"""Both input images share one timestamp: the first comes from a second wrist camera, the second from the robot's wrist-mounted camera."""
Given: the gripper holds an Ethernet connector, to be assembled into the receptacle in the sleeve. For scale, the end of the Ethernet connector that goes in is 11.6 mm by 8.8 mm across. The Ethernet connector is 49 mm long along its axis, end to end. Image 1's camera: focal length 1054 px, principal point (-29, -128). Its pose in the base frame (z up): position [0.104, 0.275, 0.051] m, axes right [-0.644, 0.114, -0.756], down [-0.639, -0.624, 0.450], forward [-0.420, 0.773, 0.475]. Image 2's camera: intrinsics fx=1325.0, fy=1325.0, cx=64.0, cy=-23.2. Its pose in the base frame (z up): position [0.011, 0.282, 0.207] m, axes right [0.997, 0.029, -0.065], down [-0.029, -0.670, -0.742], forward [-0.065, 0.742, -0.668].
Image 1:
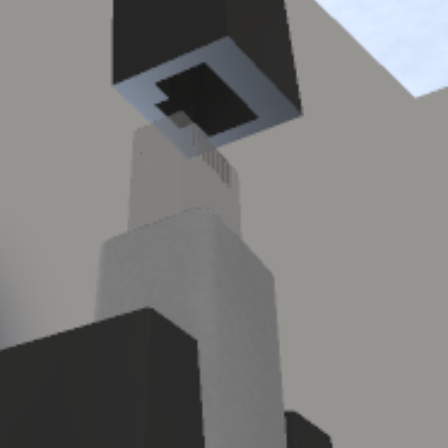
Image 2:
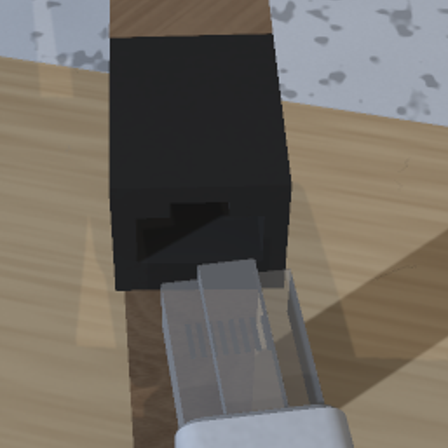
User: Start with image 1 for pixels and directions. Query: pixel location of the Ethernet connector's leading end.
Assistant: (186, 150)

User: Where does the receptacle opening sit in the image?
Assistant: (207, 100)

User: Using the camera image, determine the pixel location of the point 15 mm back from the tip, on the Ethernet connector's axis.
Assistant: (185, 259)

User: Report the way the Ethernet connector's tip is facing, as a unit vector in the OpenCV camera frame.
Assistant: [0.17, -0.54, 0.83]

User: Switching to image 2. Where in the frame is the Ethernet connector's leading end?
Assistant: (224, 295)

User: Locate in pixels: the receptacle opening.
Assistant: (199, 240)

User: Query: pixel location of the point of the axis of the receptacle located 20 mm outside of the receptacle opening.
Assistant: (210, 433)

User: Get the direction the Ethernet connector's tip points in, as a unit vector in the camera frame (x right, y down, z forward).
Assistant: [-0.09, -0.68, 0.73]

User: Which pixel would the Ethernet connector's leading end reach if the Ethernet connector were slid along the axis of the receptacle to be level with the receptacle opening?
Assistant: (219, 226)

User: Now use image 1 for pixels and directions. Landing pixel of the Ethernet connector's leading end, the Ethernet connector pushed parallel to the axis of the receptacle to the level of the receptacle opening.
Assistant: (183, 98)

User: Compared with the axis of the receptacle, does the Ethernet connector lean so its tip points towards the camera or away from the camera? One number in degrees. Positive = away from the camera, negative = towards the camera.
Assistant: 6

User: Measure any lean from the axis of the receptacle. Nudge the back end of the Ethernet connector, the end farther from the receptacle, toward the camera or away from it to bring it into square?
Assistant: Away from it

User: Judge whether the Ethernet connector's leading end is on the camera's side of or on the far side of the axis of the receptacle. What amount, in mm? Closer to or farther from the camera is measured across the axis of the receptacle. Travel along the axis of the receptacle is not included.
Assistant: 1 mm to the camera's side

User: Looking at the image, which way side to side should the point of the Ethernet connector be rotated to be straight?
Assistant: Left

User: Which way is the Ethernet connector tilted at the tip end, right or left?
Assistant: Right

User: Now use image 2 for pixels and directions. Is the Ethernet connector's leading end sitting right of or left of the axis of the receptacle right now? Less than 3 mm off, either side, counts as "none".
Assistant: none
